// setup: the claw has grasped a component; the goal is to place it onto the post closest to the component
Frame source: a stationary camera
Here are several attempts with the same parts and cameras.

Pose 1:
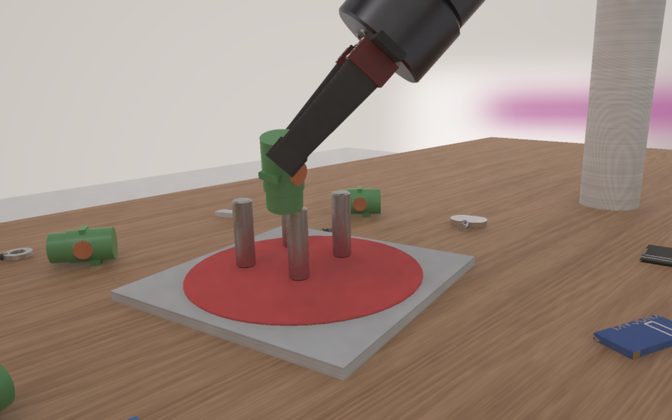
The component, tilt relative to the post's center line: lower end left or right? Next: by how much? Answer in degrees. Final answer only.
0°

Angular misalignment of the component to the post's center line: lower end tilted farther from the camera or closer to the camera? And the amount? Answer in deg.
16° farther

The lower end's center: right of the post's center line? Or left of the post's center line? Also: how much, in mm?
9 mm left
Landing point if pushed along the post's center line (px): x=285, y=210

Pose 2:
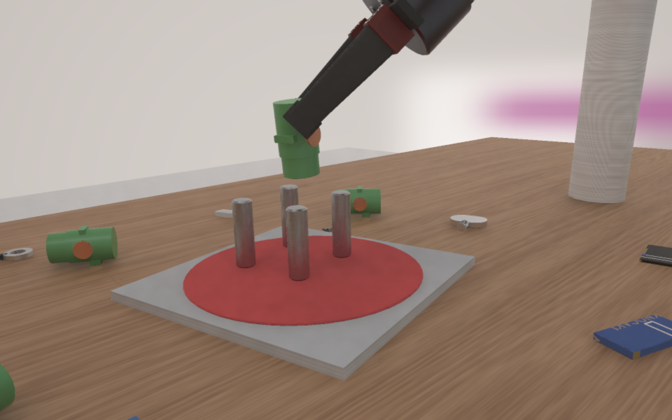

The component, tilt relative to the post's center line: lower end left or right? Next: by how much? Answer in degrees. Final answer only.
4° right

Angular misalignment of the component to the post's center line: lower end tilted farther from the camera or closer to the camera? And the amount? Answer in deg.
4° farther

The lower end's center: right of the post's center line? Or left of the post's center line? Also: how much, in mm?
5 mm right
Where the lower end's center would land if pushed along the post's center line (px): x=303, y=207

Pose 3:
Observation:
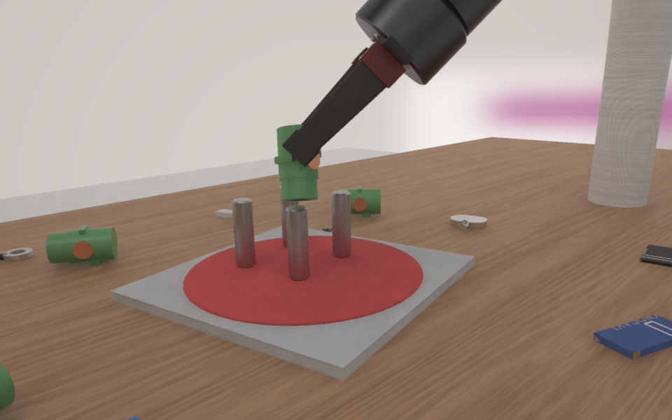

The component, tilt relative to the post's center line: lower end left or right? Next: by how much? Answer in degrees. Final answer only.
1° right

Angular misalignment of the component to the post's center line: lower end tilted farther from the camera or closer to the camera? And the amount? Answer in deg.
18° closer

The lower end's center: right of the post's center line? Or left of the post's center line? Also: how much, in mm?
3 mm right
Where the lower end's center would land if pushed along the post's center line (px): x=300, y=207

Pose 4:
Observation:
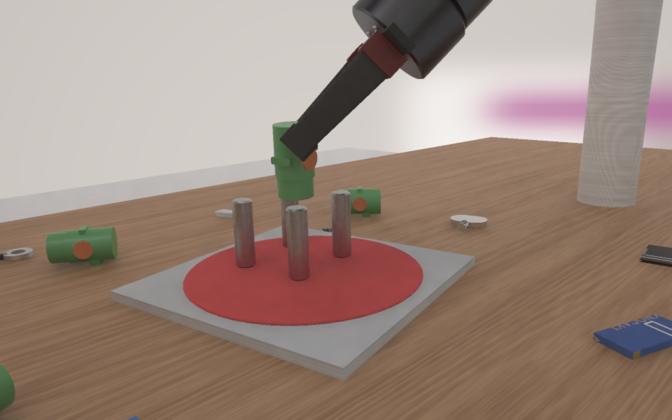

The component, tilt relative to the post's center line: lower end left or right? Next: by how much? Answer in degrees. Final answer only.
0°

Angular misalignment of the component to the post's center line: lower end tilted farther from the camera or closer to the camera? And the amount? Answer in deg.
4° farther

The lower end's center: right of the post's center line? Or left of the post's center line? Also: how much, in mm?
0 mm
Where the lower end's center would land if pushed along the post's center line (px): x=296, y=206

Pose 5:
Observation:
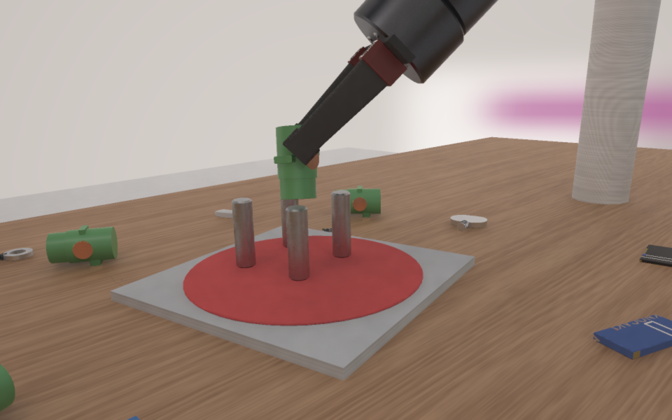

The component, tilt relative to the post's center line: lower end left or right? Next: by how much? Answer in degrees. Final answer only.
0°

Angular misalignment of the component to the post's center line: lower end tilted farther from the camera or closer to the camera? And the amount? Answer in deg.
12° closer

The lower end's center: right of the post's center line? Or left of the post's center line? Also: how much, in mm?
2 mm right
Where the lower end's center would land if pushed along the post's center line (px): x=298, y=205

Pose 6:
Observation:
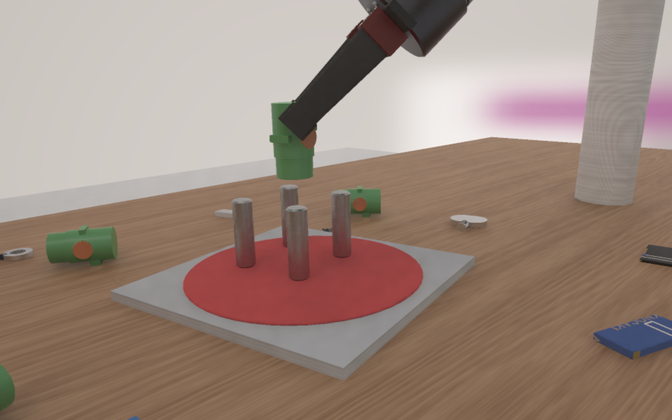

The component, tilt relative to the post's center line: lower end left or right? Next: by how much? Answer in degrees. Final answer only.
0°

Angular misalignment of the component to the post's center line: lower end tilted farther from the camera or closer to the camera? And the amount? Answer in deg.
0°

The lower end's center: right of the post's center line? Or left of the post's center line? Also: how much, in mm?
0 mm
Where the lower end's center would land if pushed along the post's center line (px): x=296, y=207

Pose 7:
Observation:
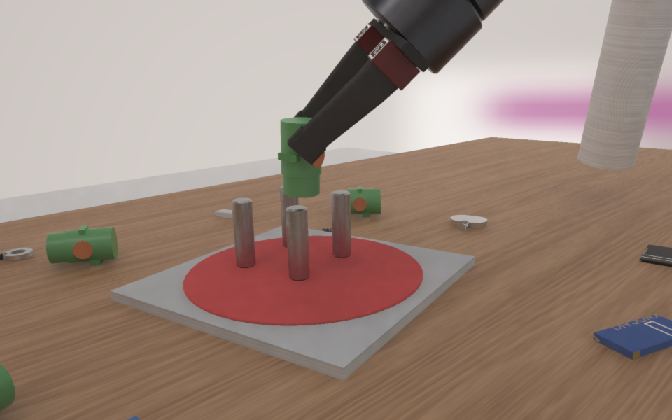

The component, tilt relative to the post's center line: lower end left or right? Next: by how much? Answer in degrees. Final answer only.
2° left

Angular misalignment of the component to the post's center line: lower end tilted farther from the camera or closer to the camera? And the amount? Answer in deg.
4° farther

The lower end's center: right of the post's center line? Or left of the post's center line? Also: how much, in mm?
5 mm right
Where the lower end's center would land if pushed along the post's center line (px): x=302, y=207
